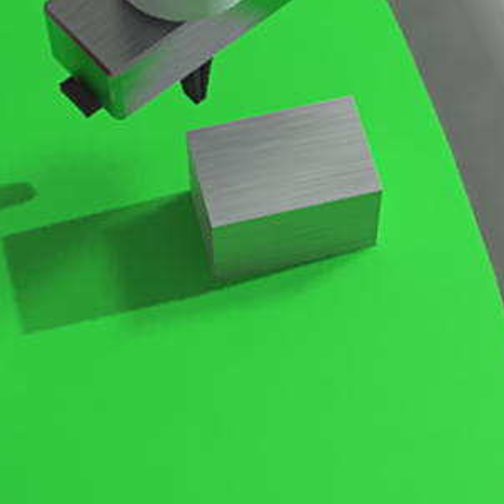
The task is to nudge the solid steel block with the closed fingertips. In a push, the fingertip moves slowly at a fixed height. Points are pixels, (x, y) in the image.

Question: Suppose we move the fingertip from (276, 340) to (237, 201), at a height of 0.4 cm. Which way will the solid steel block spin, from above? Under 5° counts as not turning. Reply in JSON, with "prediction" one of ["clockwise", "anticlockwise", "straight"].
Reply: {"prediction": "clockwise"}
